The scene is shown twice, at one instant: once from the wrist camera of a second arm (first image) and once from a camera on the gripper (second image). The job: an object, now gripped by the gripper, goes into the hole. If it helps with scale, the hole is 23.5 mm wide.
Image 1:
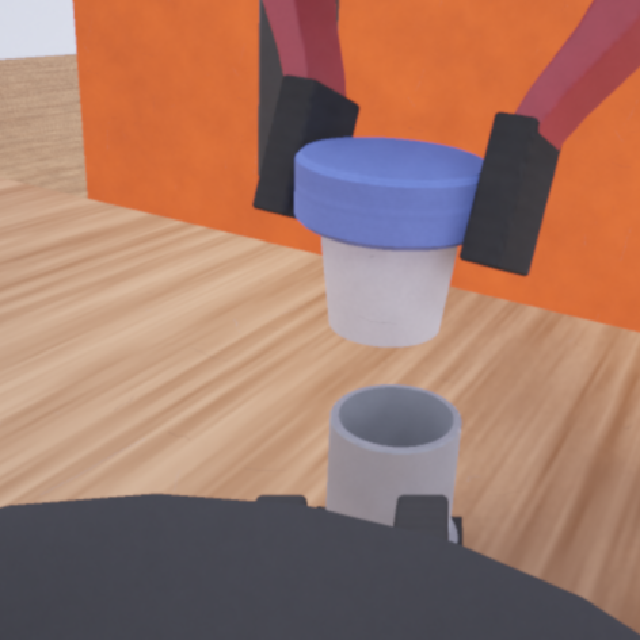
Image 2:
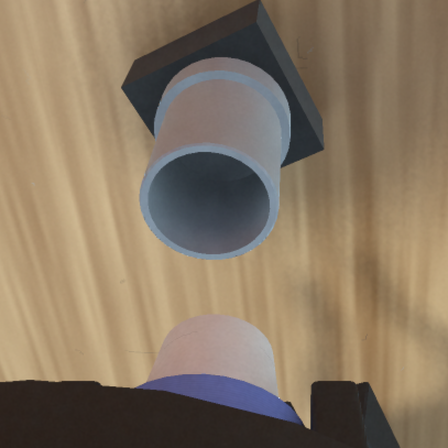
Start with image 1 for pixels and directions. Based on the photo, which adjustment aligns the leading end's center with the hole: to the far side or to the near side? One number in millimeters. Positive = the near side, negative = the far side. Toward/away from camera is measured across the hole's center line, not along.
-13.7

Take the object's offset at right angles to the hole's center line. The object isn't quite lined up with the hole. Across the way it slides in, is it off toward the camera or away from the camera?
toward

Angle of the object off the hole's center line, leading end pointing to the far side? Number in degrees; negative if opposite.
0

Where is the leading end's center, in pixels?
x=384, y=323

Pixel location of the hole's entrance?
x=396, y=415

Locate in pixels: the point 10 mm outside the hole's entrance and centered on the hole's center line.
x=399, y=371

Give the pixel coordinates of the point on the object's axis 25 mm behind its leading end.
x=394, y=184

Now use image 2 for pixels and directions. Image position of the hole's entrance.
x=209, y=205

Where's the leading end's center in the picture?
x=217, y=356

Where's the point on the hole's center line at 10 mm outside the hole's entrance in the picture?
x=203, y=235

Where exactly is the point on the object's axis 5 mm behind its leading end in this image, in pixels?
x=214, y=378

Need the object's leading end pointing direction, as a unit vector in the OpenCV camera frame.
[0.01, -0.54, 0.84]

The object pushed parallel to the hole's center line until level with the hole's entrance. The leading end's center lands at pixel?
x=229, y=262

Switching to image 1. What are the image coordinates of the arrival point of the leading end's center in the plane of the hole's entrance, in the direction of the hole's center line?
x=375, y=451
